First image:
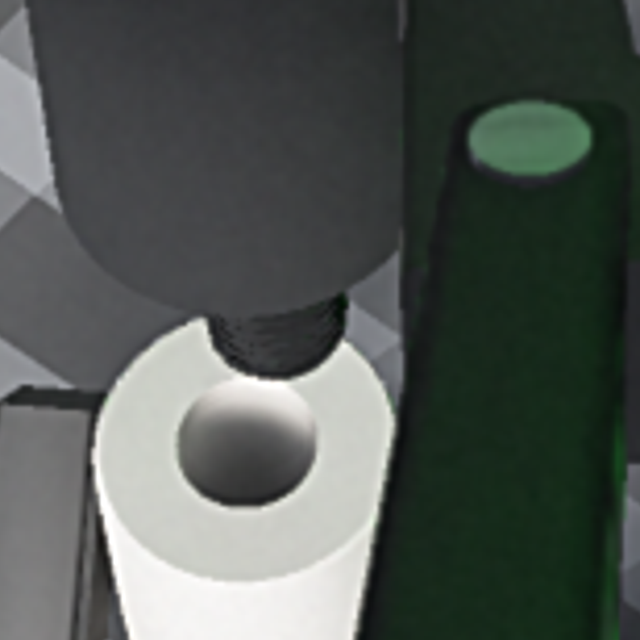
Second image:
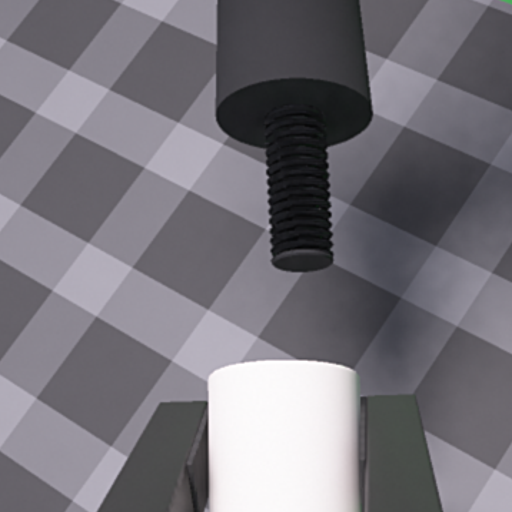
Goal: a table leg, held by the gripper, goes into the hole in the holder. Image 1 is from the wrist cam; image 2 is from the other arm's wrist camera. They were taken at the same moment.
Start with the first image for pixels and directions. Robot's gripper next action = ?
Tilt the table leg's back end 2.1° to the right, pivoting on its tip. Move the table leg 3 mm to the left. Then slide it straight in.
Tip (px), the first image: (278, 319)
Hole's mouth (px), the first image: (247, 442)
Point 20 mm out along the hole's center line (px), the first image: (232, 304)
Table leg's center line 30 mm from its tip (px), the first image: (240, 82)
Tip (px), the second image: (302, 263)
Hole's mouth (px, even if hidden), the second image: (284, 377)
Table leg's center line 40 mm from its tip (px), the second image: (289, 18)
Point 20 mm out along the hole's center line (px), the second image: (282, 250)
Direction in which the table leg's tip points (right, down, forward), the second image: [0.06, 0.99, -0.09]
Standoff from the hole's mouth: 18 mm
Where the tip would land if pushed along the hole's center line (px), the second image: (305, 376)
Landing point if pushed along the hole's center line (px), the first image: (288, 441)
